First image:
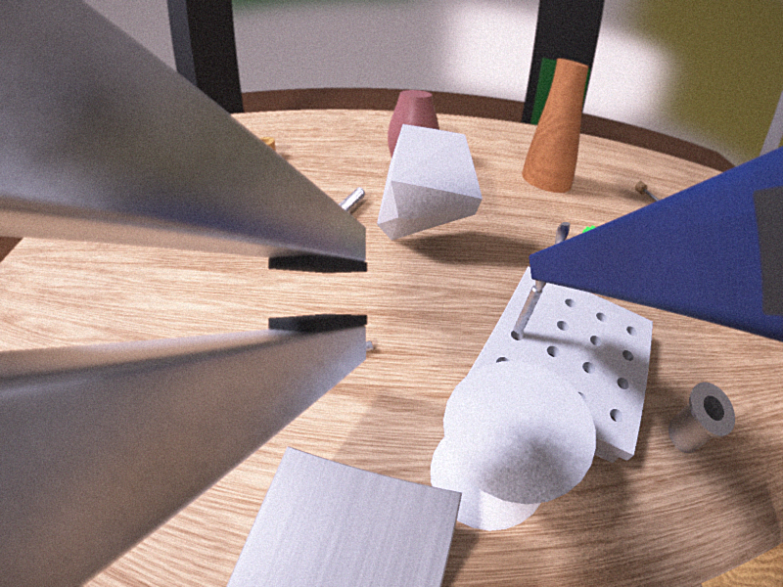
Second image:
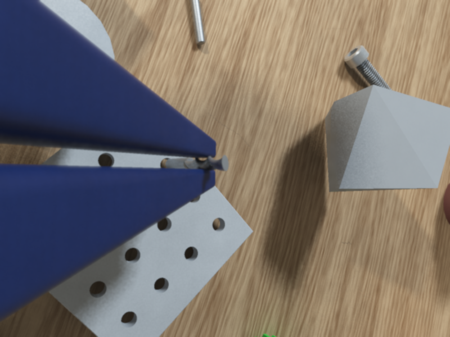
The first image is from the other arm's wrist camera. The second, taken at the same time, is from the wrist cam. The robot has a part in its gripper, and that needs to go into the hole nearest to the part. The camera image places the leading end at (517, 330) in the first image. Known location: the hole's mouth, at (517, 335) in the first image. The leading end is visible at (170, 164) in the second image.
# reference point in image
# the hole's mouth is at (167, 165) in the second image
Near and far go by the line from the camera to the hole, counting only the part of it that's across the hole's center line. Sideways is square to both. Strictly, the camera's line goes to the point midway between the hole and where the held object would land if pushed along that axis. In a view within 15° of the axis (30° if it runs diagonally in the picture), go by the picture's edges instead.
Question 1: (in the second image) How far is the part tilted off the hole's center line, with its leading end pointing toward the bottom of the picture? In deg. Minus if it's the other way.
-3
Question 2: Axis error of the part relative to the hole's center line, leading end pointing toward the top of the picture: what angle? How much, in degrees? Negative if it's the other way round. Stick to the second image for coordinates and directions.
3
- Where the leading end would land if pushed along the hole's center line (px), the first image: (516, 334)
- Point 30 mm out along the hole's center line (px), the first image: (533, 295)
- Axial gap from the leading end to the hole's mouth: 3 mm
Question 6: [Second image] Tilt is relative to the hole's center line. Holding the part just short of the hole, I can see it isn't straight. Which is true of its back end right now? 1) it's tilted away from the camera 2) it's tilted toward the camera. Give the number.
2
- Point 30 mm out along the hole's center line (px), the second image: (186, 160)
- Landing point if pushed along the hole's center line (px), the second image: (168, 164)
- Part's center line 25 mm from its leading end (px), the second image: (186, 163)
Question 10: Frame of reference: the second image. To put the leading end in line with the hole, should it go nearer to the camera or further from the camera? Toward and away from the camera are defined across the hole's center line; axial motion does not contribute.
Nearer
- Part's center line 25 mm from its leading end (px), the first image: (533, 296)
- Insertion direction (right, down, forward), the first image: [-0.03, 0.72, 0.69]
